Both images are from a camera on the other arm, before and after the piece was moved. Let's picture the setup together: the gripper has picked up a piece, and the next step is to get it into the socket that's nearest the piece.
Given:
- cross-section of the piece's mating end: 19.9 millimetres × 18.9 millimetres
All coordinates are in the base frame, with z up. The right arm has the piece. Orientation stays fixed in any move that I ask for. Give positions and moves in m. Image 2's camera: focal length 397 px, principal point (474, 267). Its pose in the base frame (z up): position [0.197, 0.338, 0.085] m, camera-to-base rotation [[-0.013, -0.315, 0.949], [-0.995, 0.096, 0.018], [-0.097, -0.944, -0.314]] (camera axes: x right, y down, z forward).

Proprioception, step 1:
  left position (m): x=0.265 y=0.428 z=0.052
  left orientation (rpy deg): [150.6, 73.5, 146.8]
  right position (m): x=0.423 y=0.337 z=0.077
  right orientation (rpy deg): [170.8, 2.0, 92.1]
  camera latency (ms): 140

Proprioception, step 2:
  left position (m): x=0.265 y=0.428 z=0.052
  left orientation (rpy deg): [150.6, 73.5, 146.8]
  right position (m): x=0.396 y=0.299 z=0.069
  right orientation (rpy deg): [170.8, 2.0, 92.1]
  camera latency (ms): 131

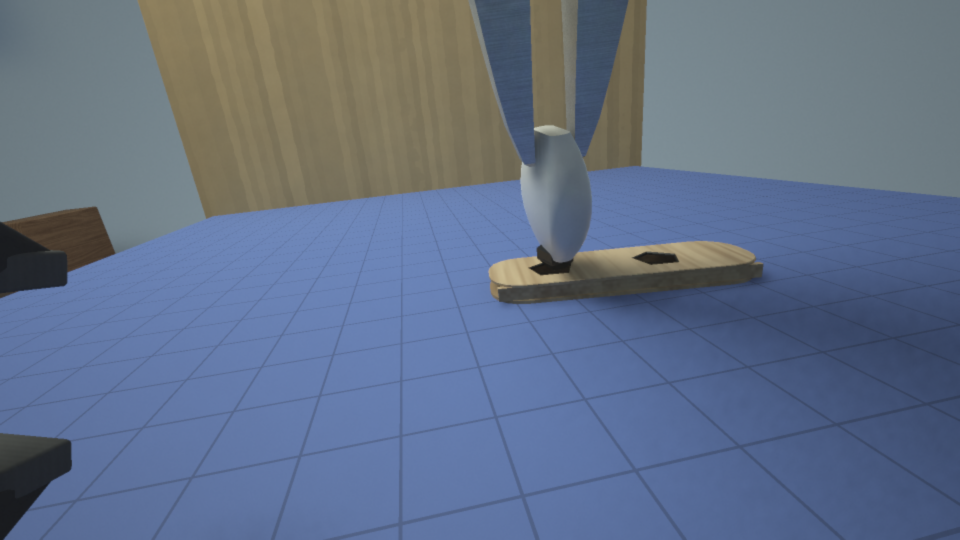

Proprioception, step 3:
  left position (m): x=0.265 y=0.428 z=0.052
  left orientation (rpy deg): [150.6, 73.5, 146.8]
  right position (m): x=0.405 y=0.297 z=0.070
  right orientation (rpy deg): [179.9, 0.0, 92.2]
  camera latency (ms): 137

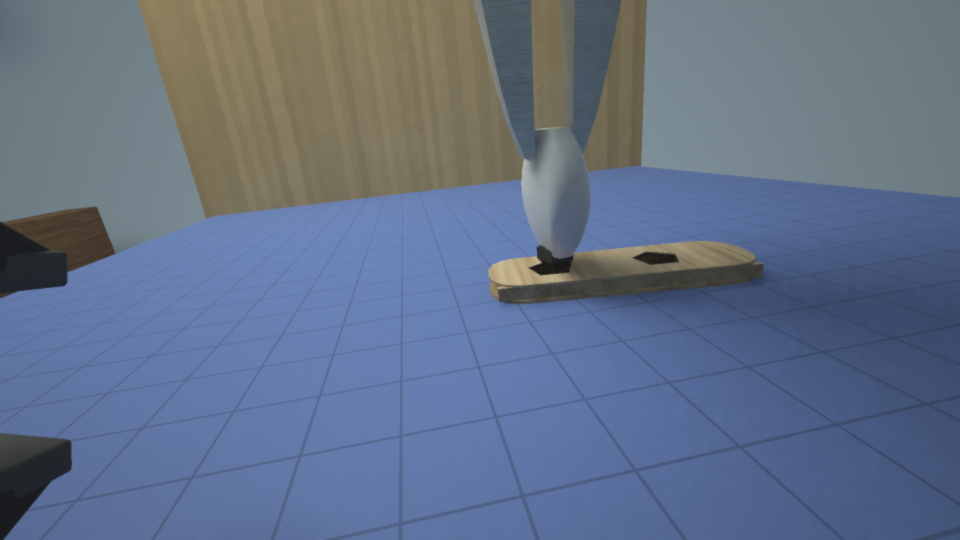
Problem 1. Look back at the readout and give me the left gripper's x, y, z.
x=0.265 y=0.428 z=0.052

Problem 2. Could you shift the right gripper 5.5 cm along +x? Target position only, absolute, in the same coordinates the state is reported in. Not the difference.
x=0.460 y=0.297 z=0.070
